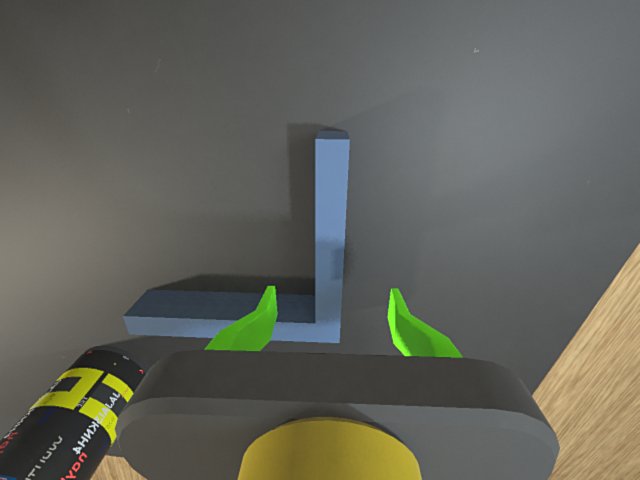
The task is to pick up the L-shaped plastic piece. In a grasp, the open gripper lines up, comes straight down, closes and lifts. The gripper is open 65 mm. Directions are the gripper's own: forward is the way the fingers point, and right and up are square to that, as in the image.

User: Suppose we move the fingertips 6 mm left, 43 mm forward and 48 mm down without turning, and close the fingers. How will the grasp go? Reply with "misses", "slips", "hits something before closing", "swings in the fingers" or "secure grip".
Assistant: hits something before closing
